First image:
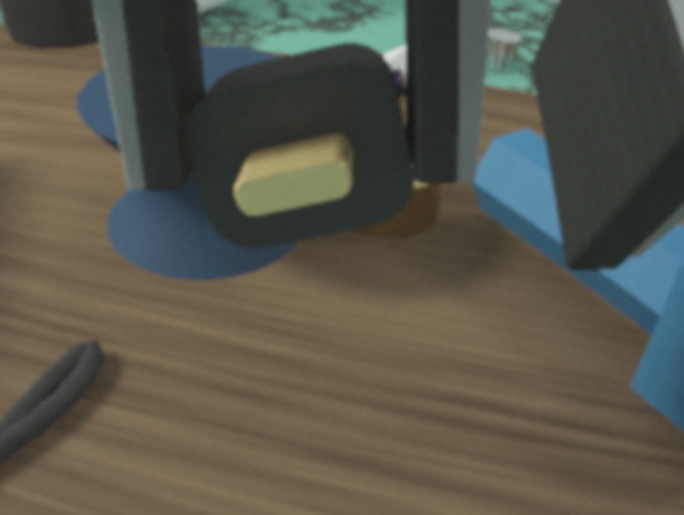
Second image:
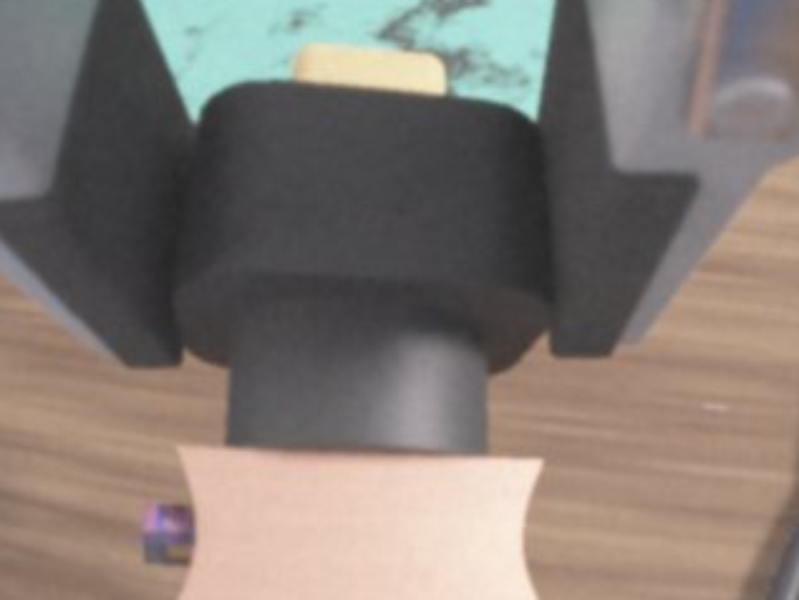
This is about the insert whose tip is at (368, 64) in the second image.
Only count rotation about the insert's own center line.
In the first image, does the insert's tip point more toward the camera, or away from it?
Toward
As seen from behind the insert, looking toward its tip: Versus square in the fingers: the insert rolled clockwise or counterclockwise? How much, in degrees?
Clockwise, 12°
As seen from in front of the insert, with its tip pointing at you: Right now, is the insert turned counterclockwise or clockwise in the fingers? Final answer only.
Counterclockwise
